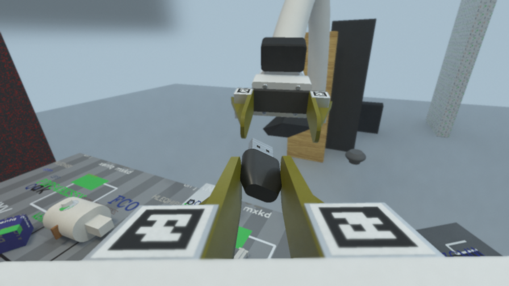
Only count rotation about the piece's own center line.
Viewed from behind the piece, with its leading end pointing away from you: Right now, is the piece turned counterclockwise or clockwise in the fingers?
clockwise

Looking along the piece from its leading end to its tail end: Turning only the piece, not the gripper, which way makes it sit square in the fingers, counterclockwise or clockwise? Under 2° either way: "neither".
clockwise

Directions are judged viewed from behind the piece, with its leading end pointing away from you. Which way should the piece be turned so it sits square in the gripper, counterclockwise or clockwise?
counterclockwise

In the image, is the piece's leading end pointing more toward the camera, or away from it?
away
